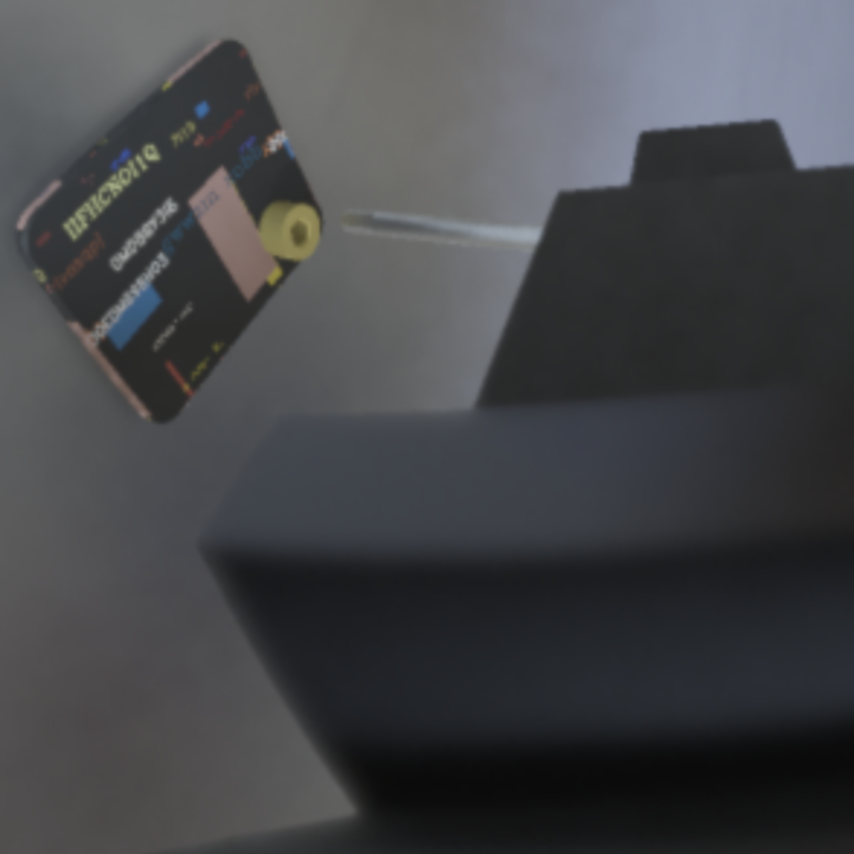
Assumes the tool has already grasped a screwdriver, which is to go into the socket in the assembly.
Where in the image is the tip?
(347,220)
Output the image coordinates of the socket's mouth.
(301,232)
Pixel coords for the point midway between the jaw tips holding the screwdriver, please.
(719,244)
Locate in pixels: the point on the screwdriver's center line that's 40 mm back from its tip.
(490,233)
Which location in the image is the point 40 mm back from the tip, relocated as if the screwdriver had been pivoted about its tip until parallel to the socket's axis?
(494,245)
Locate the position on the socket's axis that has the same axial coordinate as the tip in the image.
(319,236)
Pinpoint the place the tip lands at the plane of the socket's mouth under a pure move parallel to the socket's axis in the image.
(328,217)
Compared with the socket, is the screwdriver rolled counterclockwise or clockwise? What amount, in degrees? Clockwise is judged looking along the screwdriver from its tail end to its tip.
Hard to tell from this view: somewhere between 46° clockwise and 5° clockwise. A closer look or another angle would help.
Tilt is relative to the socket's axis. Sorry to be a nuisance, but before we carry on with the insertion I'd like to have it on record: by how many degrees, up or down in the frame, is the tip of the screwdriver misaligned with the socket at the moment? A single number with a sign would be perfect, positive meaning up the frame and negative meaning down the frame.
-3°
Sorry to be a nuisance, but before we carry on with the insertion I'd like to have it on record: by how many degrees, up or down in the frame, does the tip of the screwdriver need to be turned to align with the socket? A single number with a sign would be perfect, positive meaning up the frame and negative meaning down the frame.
+3°
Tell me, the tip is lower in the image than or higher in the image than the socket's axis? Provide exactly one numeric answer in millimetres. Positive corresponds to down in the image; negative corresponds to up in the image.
-4.6
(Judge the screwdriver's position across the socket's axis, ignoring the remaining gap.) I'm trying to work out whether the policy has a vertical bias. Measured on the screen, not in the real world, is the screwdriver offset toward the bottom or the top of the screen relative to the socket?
Top
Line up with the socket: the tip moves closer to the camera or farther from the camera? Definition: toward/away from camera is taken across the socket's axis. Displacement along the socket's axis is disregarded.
Closer
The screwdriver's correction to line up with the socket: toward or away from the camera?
Toward
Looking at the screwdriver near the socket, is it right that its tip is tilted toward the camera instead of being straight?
No
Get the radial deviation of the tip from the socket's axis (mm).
9.2 mm
